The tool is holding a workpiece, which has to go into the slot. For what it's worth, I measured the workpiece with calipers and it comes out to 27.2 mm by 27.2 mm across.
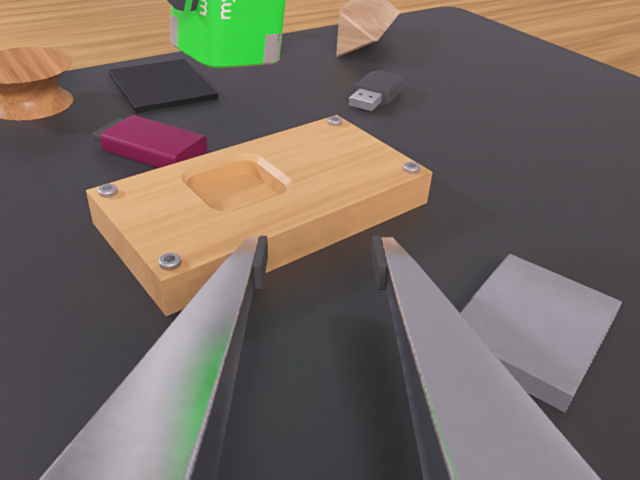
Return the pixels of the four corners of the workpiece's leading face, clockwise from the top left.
(168,42), (237,39), (281,63), (209,69)
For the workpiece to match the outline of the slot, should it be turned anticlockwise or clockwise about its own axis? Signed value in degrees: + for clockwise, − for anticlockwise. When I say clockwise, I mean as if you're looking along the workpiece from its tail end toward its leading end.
+1
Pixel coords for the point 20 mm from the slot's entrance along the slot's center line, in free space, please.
(234,128)
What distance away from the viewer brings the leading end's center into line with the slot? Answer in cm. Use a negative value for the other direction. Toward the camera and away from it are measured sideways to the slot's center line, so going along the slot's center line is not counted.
-0.42
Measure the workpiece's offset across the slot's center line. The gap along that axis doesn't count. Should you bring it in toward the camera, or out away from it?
In toward the camera
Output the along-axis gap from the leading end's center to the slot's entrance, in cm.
4.37
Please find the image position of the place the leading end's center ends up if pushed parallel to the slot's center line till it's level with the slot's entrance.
(230,173)
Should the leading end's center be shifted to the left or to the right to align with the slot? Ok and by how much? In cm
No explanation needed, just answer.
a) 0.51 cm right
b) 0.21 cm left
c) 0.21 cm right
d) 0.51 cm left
c
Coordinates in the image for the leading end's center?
(224,52)
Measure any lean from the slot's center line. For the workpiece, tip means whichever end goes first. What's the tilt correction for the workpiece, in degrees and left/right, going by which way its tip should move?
6° right
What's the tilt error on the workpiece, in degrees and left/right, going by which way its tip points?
6° left
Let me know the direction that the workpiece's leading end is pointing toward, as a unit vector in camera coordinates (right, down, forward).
[-0.15, 0.84, 0.53]
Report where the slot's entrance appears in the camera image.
(236,179)
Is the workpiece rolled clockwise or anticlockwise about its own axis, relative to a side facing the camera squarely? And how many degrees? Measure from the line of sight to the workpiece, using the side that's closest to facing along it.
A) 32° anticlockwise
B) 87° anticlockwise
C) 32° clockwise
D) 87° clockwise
A
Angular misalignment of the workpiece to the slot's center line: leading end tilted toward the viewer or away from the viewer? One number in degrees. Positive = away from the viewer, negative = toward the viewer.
-4
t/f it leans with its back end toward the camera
false
